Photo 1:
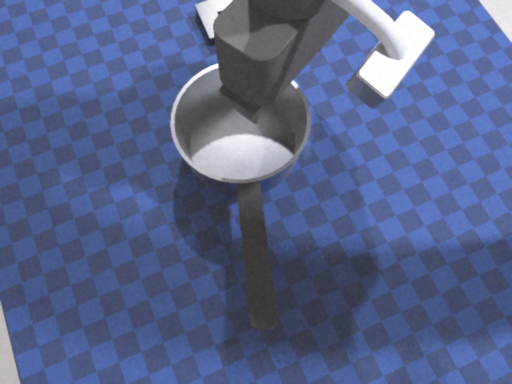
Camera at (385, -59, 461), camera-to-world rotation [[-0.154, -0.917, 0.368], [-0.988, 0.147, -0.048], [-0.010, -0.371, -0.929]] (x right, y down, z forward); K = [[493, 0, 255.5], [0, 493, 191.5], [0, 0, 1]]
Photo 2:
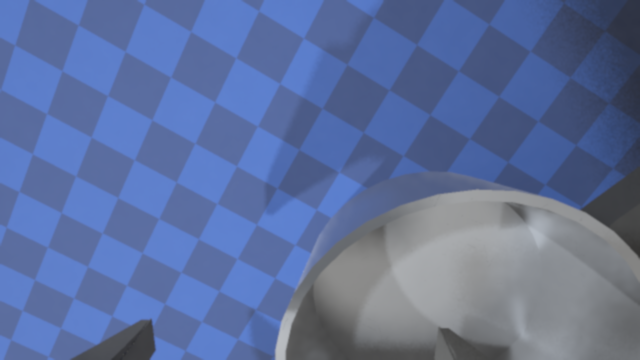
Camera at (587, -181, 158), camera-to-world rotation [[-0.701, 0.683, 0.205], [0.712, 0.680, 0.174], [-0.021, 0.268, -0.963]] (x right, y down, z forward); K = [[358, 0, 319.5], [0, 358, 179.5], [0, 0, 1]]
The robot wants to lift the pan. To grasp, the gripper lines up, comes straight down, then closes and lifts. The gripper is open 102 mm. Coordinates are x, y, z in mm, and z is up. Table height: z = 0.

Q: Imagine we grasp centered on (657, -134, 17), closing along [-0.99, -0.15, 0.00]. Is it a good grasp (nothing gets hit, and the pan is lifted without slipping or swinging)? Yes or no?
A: No
